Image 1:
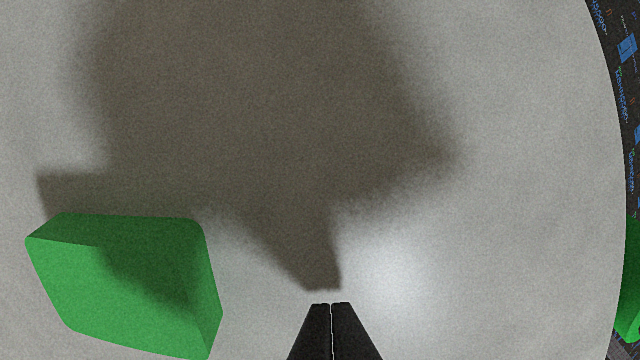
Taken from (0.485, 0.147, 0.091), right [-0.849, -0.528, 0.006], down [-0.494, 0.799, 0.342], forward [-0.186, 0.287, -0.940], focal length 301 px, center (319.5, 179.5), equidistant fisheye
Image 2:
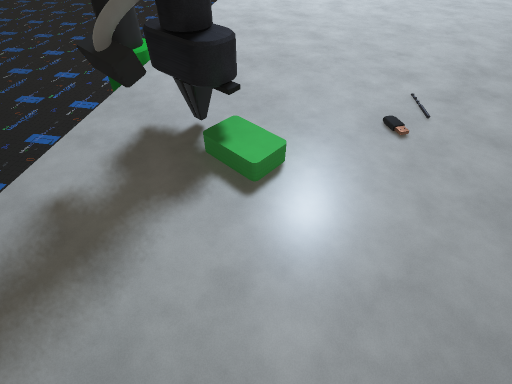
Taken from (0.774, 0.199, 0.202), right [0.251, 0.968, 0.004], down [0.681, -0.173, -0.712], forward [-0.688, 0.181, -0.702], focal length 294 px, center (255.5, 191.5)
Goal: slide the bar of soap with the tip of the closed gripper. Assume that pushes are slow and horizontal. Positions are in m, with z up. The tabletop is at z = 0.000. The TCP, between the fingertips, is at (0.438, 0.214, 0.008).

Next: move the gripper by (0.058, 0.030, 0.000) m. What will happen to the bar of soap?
It slides along with almost no turn.
